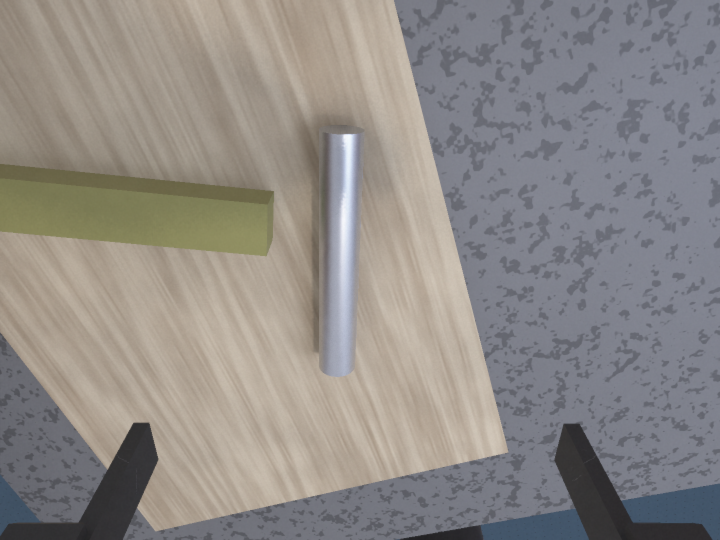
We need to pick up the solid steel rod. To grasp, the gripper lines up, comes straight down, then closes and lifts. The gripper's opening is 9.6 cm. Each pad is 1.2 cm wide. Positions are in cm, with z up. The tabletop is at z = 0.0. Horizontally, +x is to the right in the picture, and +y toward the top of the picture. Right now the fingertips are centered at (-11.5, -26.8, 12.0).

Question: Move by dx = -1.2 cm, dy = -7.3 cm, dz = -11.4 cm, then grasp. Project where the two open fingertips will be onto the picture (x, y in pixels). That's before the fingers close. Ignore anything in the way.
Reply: (240, 375) and (429, 375)

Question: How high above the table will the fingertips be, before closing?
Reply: 0.6 cm

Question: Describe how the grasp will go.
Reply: The fingers miss it, and close on air.
